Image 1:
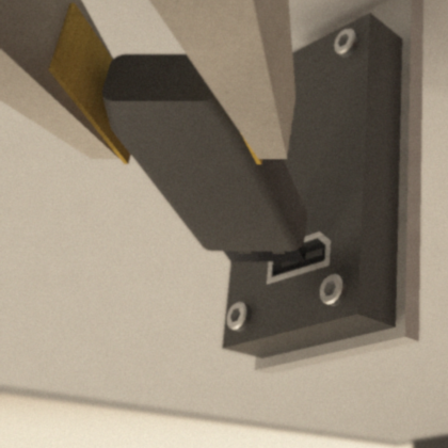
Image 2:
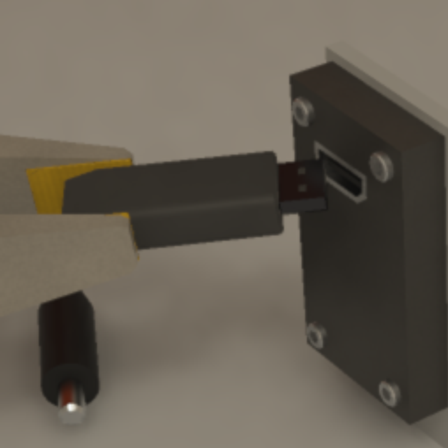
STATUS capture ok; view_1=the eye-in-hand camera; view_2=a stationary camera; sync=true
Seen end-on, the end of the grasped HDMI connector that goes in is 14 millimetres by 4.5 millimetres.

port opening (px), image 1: (298, 256)
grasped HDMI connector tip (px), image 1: (269, 252)
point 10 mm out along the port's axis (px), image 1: (256, 240)
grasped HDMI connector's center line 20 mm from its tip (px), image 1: (235, 196)
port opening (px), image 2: (340, 174)
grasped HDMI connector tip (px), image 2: (326, 187)
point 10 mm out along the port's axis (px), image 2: (298, 190)
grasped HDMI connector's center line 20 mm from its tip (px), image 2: (222, 198)
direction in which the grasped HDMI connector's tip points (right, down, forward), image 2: [0.99, -0.12, 0.12]
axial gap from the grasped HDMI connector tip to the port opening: 5.0 mm
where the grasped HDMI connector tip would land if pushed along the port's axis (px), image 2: (347, 179)
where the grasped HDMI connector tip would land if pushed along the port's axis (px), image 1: (290, 260)
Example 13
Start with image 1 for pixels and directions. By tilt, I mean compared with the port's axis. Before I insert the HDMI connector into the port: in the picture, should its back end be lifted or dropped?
Dropped
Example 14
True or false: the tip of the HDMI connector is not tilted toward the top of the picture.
True
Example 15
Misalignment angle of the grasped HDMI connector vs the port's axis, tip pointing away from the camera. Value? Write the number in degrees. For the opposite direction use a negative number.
28
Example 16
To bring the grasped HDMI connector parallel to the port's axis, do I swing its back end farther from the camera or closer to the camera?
farther
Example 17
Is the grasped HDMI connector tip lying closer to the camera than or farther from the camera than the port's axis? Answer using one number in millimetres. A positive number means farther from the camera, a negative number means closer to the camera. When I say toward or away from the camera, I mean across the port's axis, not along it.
1.9
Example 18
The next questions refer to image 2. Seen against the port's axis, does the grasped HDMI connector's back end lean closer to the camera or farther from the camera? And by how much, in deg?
31° farther
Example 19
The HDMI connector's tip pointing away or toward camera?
toward
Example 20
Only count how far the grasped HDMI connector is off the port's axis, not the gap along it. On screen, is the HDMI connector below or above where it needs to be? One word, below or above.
below
